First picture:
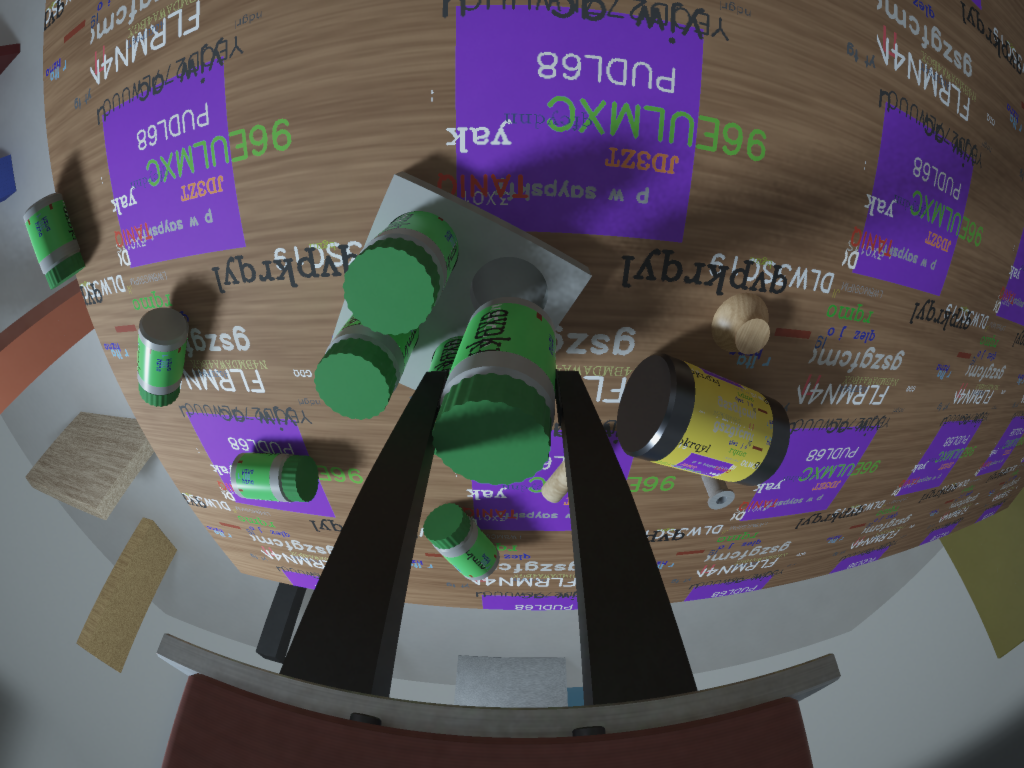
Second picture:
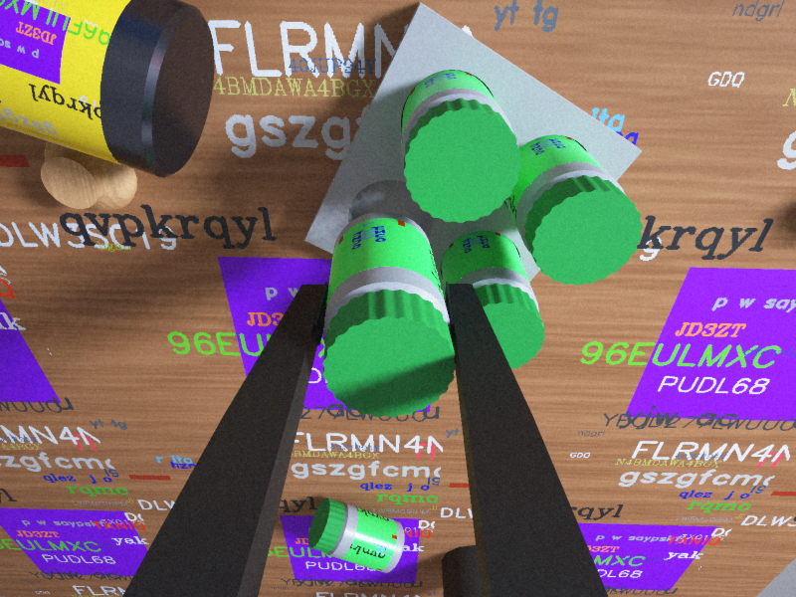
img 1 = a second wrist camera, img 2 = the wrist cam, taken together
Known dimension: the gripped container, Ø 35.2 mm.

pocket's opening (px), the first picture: (508, 293)
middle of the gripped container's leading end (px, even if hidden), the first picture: (511, 334)
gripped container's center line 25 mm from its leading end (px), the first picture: (504, 370)
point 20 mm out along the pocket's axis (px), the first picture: (507, 311)
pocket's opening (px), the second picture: (390, 220)
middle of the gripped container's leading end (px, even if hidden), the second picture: (382, 254)
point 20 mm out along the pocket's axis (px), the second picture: (389, 243)
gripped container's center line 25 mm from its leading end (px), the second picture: (384, 291)
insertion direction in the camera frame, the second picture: [0.02, -0.57, 0.82]
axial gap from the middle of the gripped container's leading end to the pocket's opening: 34.9 mm
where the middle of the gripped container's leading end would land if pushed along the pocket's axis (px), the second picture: (386, 214)
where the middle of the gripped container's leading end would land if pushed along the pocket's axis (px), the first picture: (513, 300)

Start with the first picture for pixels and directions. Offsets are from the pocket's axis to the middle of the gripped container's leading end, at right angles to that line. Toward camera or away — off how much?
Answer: 3.0 mm away from the camera.

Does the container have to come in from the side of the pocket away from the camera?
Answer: Yes

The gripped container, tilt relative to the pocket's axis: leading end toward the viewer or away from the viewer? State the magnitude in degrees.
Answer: 2° toward

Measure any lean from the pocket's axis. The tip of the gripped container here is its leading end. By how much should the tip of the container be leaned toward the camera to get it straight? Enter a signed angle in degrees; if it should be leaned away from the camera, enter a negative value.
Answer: -2°

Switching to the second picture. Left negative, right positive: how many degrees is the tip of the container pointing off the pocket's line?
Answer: -4°

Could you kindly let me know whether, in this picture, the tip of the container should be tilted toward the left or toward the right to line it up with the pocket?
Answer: The tip should be tilted toward the right.
